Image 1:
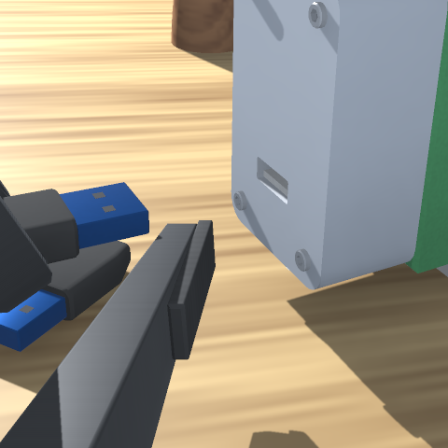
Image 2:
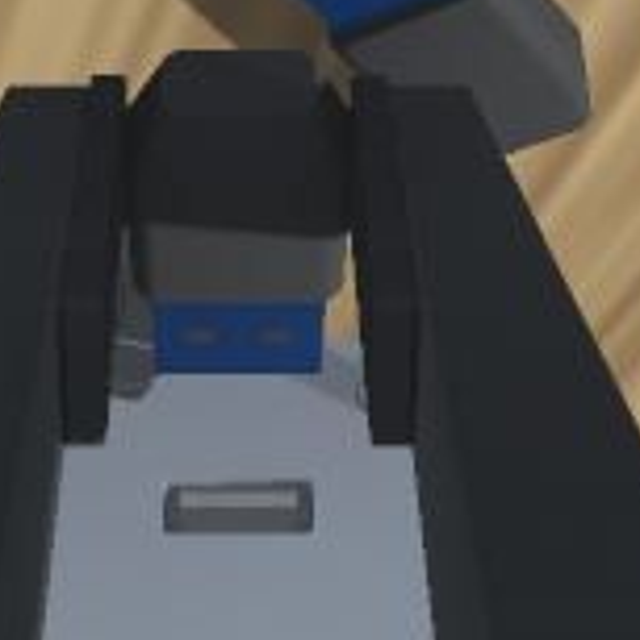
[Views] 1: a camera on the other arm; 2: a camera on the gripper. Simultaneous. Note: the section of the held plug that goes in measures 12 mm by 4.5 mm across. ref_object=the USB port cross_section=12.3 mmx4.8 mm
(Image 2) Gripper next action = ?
It's lined up and straight, so push it straight in.
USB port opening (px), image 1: (271, 179)
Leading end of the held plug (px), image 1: (137, 206)
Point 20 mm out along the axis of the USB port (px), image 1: (172, 200)
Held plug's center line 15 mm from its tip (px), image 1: (48, 225)
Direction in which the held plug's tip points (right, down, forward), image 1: [0.84, -0.18, 0.51]
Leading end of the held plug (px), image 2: (238, 348)
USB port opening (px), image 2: (238, 505)
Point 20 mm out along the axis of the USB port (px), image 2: (238, 388)
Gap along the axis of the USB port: 26.4 mm
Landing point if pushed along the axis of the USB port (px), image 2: (238, 507)
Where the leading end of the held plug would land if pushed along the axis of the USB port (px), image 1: (271, 179)
